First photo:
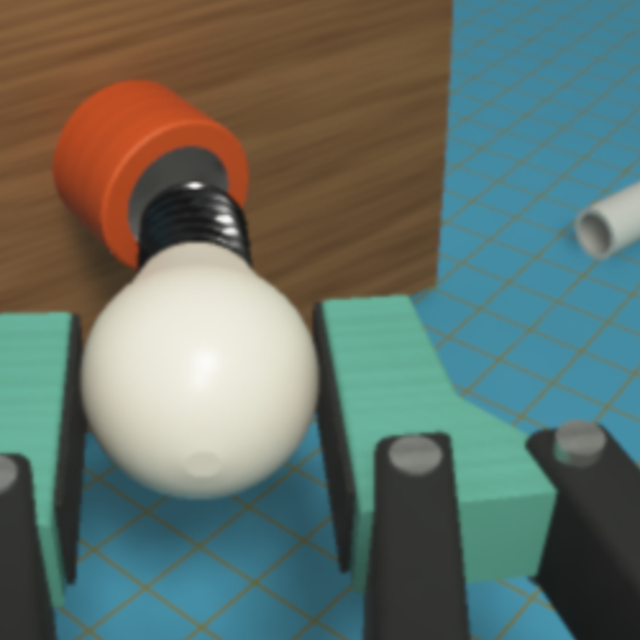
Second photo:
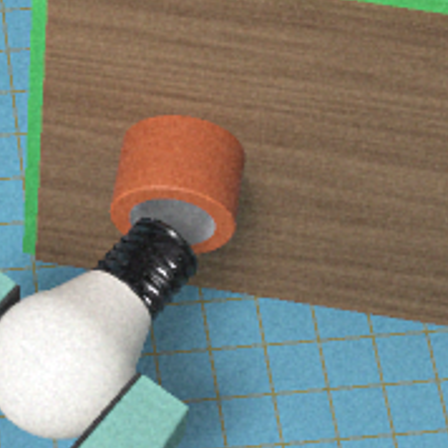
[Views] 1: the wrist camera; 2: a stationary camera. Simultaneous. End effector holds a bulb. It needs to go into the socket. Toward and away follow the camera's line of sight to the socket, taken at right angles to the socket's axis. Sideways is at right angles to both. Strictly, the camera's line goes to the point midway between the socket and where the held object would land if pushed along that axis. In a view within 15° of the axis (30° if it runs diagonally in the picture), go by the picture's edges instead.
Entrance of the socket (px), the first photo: [179, 200]
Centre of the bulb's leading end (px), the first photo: [192, 226]
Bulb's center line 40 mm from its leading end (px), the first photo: [202, 448]
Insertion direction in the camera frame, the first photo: [-0.49, -0.34, 0.80]
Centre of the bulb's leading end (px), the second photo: [168, 244]
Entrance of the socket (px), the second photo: [172, 222]
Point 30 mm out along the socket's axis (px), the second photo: [147, 374]
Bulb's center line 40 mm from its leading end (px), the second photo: [21, 407]
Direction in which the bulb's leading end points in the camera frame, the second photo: [0.63, -0.66, 0.41]
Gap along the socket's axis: 3.3 mm
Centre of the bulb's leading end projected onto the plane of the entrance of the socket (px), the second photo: [170, 229]
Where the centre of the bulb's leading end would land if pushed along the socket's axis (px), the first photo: [179, 215]

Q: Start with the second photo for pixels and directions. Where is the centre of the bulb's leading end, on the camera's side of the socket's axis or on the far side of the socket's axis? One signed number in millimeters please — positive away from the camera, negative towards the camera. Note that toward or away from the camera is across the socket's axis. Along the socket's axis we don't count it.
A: 2.3

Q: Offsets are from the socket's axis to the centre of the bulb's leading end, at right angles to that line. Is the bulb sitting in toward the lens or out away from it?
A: out

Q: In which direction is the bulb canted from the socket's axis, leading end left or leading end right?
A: Right

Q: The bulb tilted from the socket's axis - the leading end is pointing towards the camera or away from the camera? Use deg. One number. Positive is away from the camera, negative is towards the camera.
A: -2

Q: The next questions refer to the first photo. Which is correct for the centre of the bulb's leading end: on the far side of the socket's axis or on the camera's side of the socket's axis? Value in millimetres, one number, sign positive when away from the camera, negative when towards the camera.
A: 1.8

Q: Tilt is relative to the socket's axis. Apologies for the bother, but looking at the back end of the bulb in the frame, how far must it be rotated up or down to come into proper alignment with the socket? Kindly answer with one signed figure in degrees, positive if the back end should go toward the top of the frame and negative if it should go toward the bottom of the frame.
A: +24°
